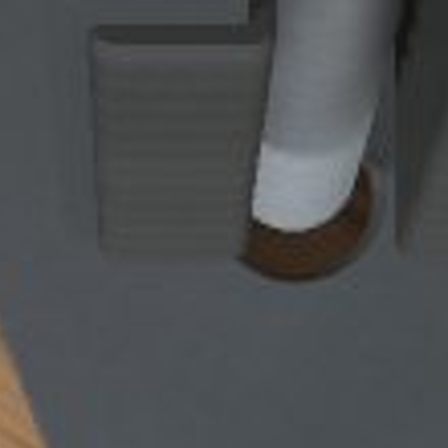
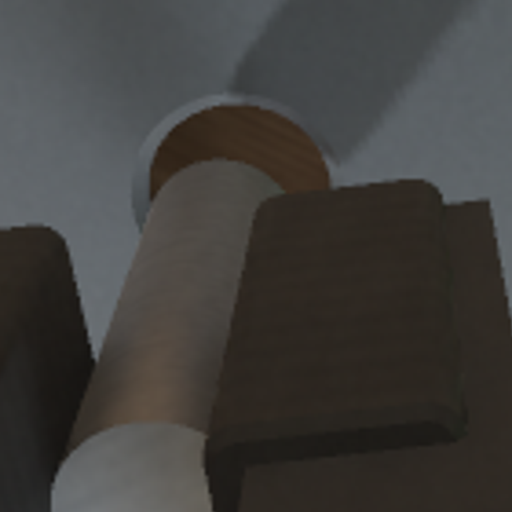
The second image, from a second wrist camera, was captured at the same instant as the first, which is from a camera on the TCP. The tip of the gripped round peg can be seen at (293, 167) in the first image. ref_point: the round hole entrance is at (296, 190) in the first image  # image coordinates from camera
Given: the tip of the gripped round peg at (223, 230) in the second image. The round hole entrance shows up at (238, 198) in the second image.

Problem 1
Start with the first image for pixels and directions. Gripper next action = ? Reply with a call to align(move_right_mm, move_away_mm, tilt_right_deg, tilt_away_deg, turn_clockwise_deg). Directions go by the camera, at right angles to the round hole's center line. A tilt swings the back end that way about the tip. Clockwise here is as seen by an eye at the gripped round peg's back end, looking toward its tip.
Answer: align(0.6, 0.4, 0, 0, 0)
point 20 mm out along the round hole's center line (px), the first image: (323, 64)
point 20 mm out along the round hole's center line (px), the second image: (210, 327)
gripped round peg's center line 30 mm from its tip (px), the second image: (167, 468)
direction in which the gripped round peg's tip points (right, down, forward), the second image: [0.00, -0.47, 0.88]
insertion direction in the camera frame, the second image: [0.00, -0.47, 0.88]
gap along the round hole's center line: 4.8 mm
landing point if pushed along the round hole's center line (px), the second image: (229, 203)
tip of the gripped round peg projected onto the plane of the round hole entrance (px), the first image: (288, 194)
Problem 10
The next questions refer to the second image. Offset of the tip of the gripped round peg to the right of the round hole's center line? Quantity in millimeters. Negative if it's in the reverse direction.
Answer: -0.5
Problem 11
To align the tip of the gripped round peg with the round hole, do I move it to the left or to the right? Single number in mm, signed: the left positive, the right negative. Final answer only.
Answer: -0.5
